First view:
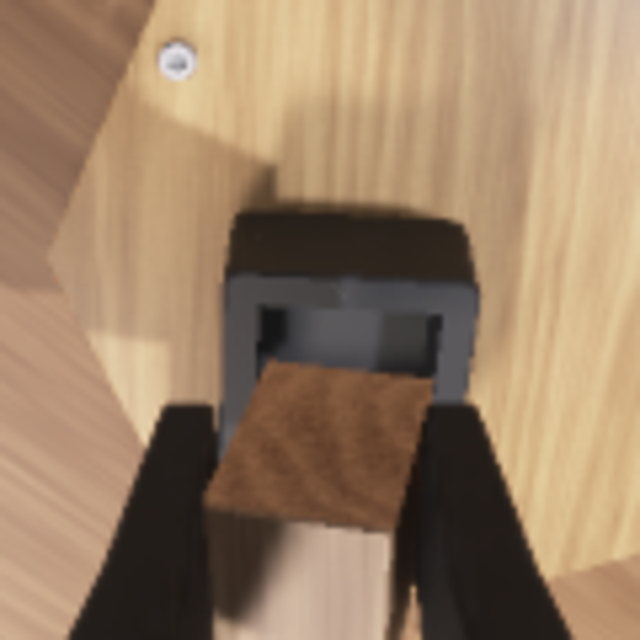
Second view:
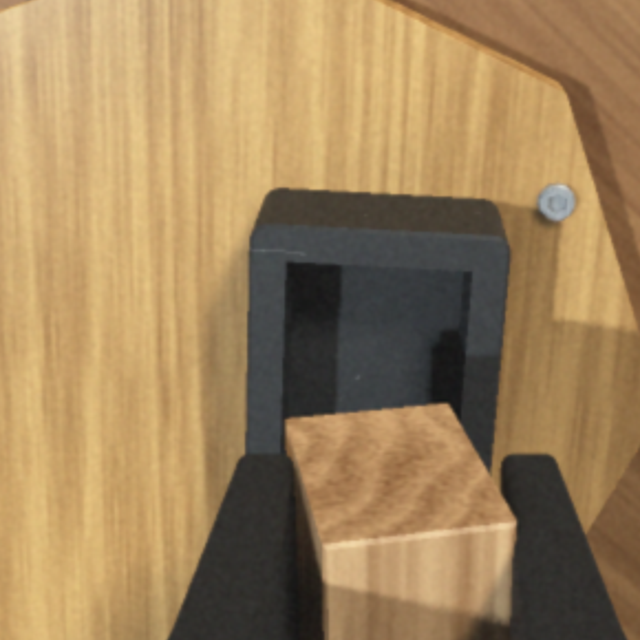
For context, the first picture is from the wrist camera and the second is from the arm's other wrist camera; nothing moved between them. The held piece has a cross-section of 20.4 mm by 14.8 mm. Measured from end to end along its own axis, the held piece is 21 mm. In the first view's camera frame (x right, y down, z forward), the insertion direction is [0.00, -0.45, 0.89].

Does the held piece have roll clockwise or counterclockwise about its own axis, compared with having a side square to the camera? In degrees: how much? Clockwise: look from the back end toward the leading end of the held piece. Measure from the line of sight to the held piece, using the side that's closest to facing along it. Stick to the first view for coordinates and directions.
Counterclockwise, 14 degrees
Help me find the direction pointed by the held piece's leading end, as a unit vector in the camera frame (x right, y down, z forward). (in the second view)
[-0.21, -0.33, 0.92]
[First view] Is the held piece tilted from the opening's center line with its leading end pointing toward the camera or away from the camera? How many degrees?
Away, 1 degree
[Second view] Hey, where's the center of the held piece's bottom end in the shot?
[367, 508]
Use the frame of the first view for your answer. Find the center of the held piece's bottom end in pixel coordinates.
[349, 459]
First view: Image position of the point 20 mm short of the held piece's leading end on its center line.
[300, 605]
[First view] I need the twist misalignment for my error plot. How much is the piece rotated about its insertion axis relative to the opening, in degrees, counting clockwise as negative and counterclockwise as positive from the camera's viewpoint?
3°
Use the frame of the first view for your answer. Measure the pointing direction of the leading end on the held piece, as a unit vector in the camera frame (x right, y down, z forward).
[0.21, -0.43, 0.88]
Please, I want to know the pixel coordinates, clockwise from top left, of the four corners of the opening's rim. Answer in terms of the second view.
[285, 261], [472, 271], [455, 485], [279, 477]
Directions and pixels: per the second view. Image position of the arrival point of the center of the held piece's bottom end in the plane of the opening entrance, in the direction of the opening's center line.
[370, 428]
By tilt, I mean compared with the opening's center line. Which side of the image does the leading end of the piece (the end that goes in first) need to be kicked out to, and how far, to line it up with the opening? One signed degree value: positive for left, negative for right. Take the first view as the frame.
12°
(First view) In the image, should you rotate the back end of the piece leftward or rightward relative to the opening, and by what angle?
Rightward, 12°
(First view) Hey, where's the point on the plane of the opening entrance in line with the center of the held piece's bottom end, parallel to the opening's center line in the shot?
[346, 361]
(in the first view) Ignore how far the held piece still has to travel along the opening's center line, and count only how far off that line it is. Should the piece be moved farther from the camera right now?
Yes
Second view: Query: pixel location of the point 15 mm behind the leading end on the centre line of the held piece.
[403, 603]
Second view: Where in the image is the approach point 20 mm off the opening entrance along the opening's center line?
[369, 470]
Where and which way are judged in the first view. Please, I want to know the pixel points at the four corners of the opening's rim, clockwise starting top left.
[258, 304], [443, 314], [419, 498], [252, 490]
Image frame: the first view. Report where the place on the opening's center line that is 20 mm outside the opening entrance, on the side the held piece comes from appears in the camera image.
[345, 530]
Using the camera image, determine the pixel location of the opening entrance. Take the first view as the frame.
[343, 407]
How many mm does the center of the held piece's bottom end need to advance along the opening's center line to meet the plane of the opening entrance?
16.6 mm
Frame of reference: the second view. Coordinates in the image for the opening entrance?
[373, 377]
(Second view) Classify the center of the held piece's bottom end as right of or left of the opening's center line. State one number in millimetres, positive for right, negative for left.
-0.1
